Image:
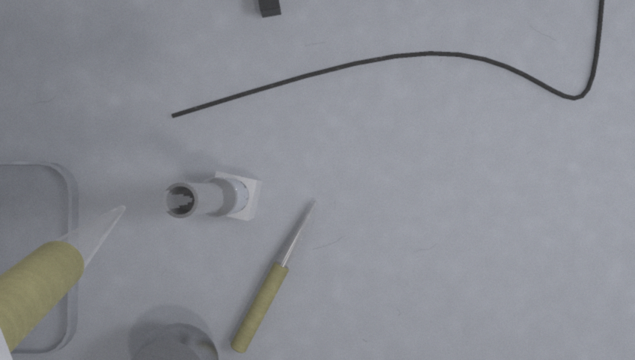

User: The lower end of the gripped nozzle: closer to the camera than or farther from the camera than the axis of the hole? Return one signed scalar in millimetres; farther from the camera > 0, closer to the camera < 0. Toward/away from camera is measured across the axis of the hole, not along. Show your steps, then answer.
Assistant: Tip at [122, 208], hole at [180, 200]
Gap along the axis ≈ 30.0 mm
Pushed straight in, it lands at [150, 205]
Its miss has a component of 29.7 px farther from the camera
Scale that way ≈ 2.38 px/mm
Offset = 29.7 / 2.38 = 12.5 mm
So: +12.5
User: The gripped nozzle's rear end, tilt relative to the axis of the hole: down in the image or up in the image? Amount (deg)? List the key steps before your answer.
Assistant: Tip at [122, 208]
50 mm back along its center line: [65, 258]
If it were straight, that would be at [43, 215]
The difference has a component of 44.6 px down in the image
At about 3.91 px/mm, that's 44.6 / 3.91 = 11.4 mm
Its rear end leans asin(11.4 / 50) = 13° that way, so its tip points up in the image
So: Down, 13°
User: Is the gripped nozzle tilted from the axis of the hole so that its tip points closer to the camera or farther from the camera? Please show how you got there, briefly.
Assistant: Tip at [122, 208]
50 mm back along its center line: [65, 258]
If it were straight, that would be at [43, 215]
The difference has a component of 15.1 px closer to the camera
At about 3.9 px/mm, that's 15.1 / 3.9 = 3.9 mm
Its rear end leans asin(3.9 / 50) = 4° that way, so its tip points farther from the camera
So: Farther
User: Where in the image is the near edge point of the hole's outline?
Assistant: [194, 199]
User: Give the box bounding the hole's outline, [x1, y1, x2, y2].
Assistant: [166, 186, 194, 214]
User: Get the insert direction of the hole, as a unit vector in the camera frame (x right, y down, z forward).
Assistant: [0.00, 0.02, 1.00]
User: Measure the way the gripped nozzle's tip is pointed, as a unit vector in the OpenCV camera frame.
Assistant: [-0.10, -0.20, 0.97]
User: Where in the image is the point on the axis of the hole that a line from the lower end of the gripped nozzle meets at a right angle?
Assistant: [156, 202]
